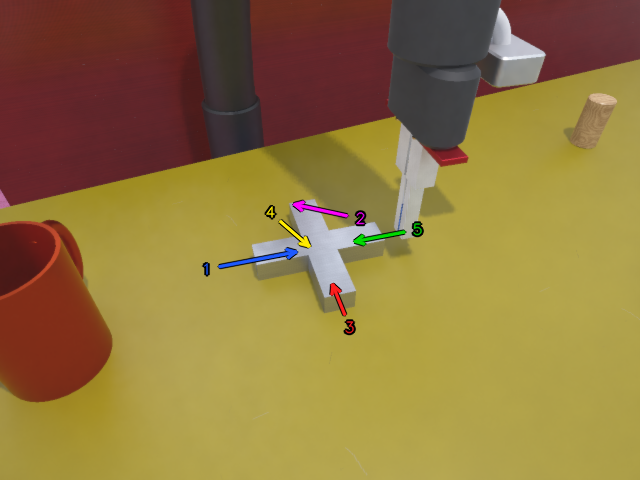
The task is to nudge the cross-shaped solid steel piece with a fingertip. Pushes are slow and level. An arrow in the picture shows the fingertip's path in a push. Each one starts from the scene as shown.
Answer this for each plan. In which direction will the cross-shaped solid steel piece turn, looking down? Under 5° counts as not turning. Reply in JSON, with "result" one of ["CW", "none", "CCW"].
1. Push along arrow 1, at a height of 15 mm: {"result": "none"}
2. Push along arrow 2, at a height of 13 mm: {"result": "CCW"}
